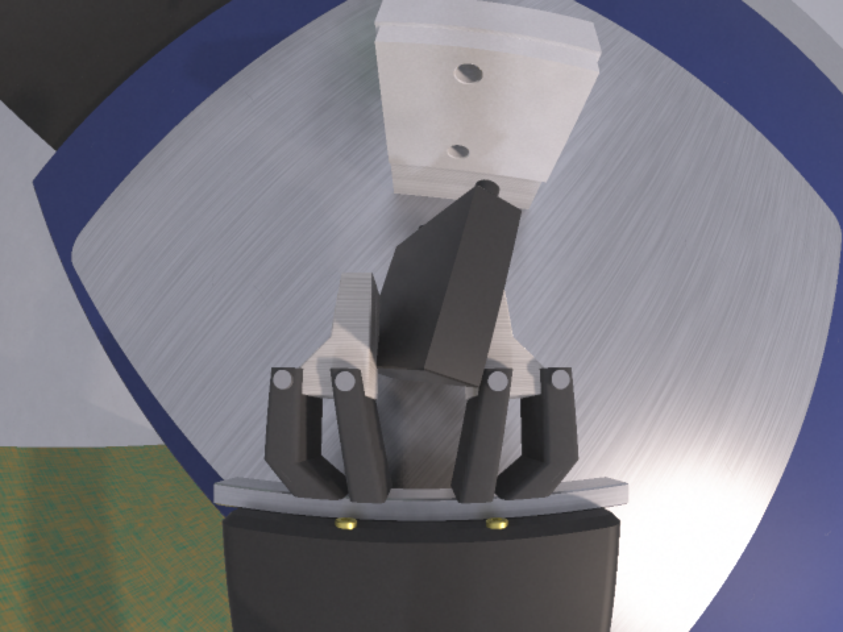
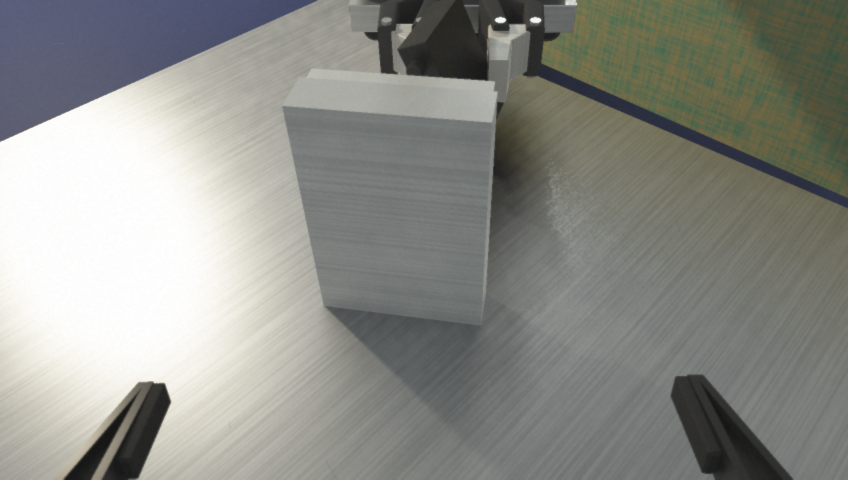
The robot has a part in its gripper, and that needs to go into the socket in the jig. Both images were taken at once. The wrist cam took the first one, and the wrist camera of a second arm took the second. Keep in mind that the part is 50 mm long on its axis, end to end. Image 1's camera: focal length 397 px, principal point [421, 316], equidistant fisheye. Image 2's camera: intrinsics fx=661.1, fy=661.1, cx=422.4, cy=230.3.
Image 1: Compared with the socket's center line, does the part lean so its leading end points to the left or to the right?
Right

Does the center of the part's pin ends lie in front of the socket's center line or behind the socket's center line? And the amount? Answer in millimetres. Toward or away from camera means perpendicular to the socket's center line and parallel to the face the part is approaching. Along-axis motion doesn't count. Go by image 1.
Behind, 7.5 mm

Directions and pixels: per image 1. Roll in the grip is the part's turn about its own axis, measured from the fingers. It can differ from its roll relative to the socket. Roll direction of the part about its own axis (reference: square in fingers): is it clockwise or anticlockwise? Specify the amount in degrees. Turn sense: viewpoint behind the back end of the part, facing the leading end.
Clockwise, 24°

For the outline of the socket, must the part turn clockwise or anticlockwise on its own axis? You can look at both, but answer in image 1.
Anticlockwise

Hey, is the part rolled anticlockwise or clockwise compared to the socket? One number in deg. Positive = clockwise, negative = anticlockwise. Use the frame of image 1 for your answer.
+24

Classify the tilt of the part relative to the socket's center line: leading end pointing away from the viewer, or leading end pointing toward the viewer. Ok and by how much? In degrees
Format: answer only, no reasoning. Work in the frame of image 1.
0°

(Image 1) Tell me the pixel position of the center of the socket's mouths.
[462, 117]

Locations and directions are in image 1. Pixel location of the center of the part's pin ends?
[454, 209]

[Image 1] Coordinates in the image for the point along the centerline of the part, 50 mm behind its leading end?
[404, 375]

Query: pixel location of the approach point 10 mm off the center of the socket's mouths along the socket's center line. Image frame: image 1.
[460, 140]

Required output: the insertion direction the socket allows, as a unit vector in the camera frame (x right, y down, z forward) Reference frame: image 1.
[0.12, -0.96, 0.25]

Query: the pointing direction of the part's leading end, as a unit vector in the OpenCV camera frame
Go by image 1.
[0.28, -0.93, 0.23]

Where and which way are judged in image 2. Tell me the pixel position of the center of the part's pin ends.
[433, 115]

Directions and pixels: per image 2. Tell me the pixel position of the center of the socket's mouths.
[418, 146]

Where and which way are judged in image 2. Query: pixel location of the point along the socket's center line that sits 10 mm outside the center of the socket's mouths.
[423, 130]

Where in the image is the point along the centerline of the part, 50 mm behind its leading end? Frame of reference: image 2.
[470, 54]

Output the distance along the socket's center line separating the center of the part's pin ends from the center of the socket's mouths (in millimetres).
30.6 mm

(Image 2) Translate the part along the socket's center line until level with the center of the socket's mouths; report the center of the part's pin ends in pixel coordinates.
[418, 163]

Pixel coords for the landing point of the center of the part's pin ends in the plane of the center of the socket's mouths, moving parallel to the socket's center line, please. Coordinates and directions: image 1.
[461, 132]

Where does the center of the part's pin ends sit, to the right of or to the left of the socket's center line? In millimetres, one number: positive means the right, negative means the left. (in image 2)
+1.7

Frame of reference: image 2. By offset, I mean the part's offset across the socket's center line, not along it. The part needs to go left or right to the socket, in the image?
Left
